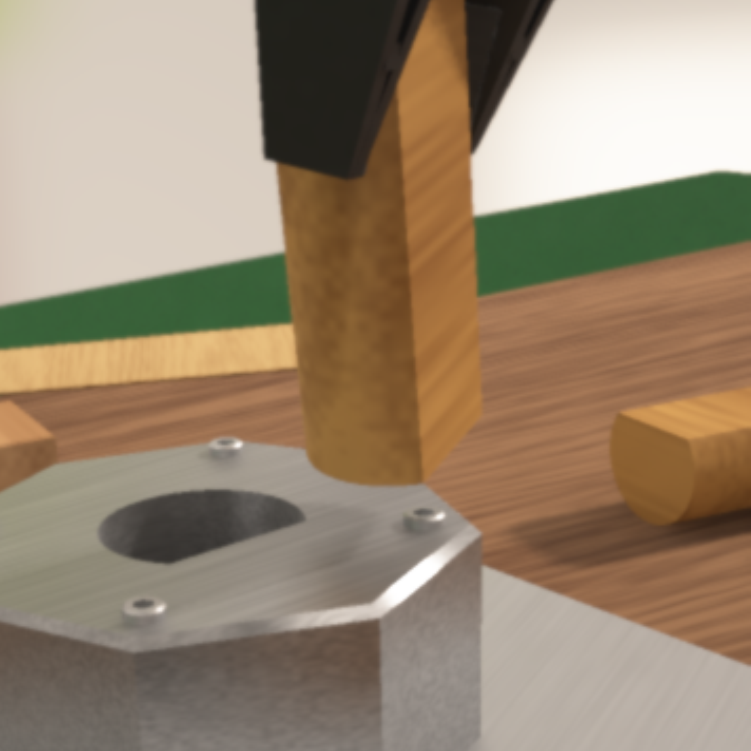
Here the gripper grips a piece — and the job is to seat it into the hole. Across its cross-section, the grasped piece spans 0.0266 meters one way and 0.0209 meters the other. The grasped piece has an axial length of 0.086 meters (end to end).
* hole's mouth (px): (200, 524)
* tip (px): (401, 442)
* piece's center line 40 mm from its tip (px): (381, 166)
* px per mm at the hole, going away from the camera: 2.5
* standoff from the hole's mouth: 0.0101 m
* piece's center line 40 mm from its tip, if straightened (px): (397, 155)
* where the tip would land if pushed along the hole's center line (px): (402, 509)

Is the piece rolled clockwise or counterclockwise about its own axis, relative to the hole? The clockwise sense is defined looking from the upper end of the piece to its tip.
counterclockwise

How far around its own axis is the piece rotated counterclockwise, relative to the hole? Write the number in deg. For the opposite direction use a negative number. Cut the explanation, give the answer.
25

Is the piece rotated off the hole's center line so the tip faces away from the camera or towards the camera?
away

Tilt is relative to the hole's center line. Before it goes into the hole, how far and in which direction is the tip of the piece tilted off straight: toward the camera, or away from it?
8° away from the camera

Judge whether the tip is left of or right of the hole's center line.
right

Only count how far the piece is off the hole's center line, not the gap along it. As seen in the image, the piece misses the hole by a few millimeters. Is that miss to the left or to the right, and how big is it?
To the right, 28.8 mm

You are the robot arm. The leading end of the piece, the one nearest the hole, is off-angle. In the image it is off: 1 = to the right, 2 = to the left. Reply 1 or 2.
1
